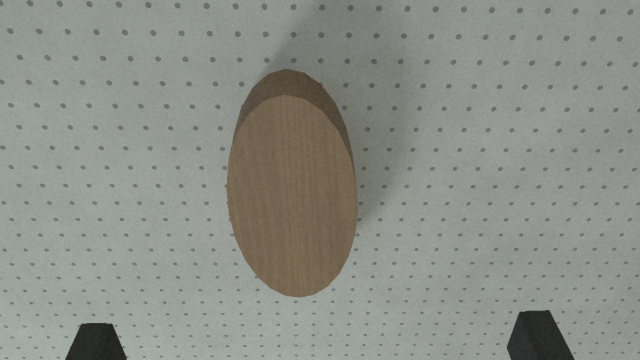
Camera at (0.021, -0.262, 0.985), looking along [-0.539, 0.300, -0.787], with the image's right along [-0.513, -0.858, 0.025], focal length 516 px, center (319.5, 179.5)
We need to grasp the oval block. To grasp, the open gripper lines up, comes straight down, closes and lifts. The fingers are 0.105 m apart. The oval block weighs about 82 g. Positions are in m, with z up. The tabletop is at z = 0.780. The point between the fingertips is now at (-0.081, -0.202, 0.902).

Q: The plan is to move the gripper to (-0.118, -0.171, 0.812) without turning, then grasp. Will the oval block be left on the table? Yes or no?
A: Yes

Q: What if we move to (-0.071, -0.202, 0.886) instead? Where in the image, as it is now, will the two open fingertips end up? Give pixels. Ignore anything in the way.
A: (111, 273) and (482, 263)

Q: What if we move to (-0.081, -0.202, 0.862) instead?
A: (154, 234) and (473, 225)

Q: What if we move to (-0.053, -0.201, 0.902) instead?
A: (33, 284) and (471, 272)

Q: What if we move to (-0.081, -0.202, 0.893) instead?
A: (129, 312) and (501, 301)
